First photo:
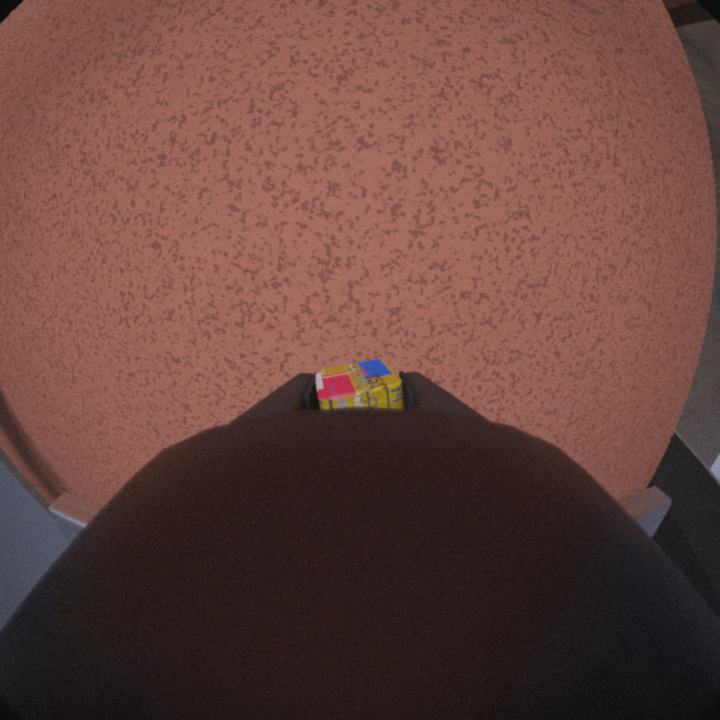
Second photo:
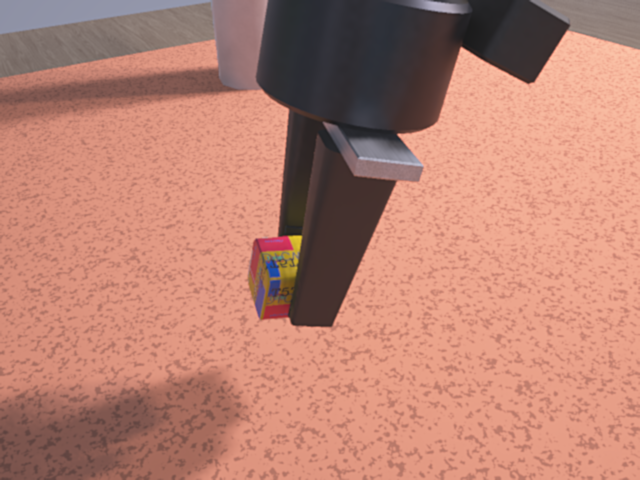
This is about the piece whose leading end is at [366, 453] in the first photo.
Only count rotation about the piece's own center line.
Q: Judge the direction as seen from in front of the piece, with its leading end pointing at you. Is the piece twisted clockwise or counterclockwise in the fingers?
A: clockwise

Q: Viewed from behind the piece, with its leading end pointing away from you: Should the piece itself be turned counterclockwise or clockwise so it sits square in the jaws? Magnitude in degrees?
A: 10 deg clockwise
